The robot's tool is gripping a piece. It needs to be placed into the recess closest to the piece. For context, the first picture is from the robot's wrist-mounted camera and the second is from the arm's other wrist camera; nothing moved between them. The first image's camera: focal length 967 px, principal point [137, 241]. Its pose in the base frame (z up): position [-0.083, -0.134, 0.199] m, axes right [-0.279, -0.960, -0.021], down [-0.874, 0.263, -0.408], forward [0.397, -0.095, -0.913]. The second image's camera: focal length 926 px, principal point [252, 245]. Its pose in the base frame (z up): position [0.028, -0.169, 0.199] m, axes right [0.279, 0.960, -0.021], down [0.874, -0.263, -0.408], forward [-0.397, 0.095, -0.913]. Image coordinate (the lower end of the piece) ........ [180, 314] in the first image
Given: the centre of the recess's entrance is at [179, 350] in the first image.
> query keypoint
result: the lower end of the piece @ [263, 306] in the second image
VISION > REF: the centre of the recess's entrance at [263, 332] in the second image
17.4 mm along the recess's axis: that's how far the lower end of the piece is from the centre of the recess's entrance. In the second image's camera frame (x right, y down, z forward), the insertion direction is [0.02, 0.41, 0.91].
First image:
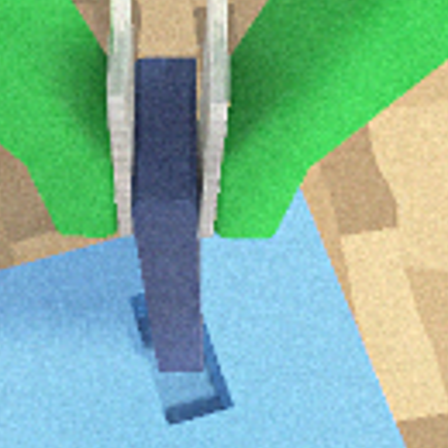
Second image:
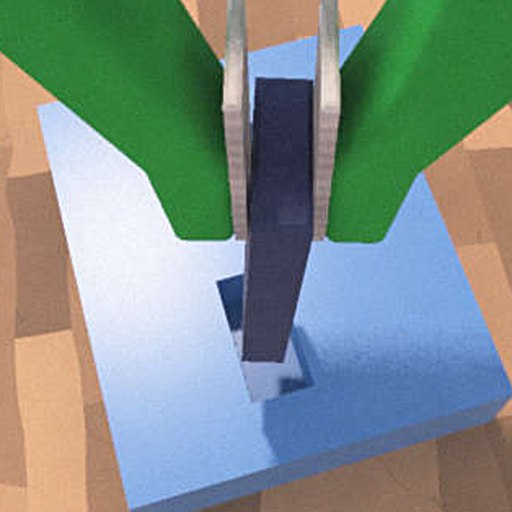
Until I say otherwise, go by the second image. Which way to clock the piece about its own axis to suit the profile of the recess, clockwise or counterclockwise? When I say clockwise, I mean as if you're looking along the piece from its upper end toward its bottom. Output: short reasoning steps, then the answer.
Across its bottom, its midline runs from [247, 305] to [279, 306]
Matched to the recess, that would run from [248, 310] to [278, 302]
So it's rolled about 18° clockwise
=> Counterclockwise
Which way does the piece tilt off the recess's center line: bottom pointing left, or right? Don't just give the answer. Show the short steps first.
Bottom at [263, 306]
50 mm back along its center line: [279, 186]
If it were straight, that would be at [259, 175]
The difference has a component of 19.2 px right
At about 7.51 px/mm, that's 19.2 / 7.51 = 2.6 mm
Its upper end leans asin(2.6 / 50) = 3° that way, so its bottom points left
=> Left
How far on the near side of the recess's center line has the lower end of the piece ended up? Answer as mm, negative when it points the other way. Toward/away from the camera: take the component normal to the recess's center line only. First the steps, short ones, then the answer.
The second image: bottom at [263, 306], recess at [263, 332]
The first image: bottom at [180, 314], recess at [179, 350]
Let g be the gap along the axis, d the offset away from the second image's camera, and s the offset to the right in the second image
s ≈ 0.1 mm
In the second image it looks 4.7 mm out along the axis: 0.32 g + 0.95 d = 4.7
In the first image it looks 6.2 mm out along the axis: 0.3 g - 0.95 d - 0.1 s = 6.2
Solving: g = 17.6 mm, d = -1.0 mm
=> 1.0
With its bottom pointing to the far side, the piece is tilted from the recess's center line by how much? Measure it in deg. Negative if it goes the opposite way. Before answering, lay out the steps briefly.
If it were straight, the piece would be seen about 20° from end-on
It's seen about 19° from end-on
Its upper end leans 20 - 19 = 1° to the near side, so its bottom points to the far side
=> 1
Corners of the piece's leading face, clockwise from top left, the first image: [164, 263], [197, 262], [197, 369], [163, 369]
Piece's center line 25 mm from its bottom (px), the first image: [175, 253]
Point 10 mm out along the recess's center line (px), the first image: [180, 333]
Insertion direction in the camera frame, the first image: [0.02, 0.41, 0.91]
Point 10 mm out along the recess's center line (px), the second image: [263, 315]
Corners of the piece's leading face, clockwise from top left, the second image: [248, 255], [280, 256], [278, 359], [245, 358]
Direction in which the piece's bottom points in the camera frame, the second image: [-0.03, 0.38, 0.93]
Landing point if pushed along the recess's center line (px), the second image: [264, 336]
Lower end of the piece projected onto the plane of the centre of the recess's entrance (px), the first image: [179, 345]
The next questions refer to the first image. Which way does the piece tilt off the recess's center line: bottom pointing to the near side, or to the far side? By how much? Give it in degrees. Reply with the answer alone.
2 degrees to the near side
